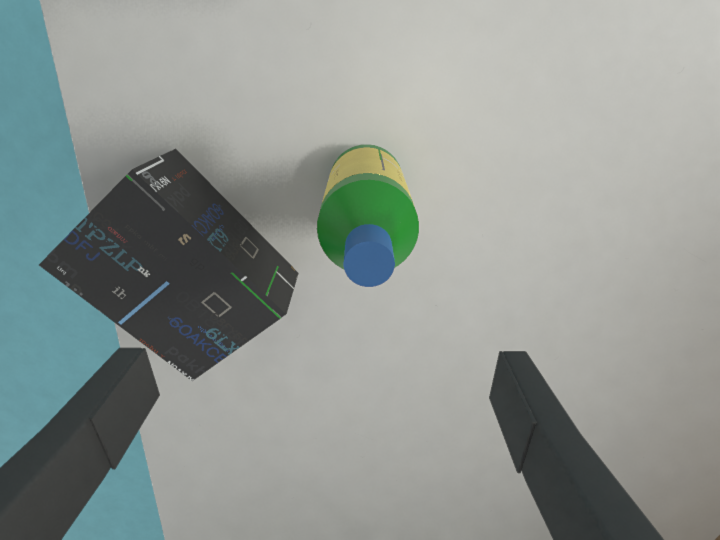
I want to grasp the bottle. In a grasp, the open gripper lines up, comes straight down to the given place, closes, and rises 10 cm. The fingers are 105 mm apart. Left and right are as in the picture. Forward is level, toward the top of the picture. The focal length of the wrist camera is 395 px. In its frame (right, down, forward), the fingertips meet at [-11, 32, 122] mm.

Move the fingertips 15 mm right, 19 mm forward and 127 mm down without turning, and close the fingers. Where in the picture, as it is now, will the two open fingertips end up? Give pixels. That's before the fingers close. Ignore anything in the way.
[274, 190] and [459, 192]

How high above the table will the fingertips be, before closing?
137 mm

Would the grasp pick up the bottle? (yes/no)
no
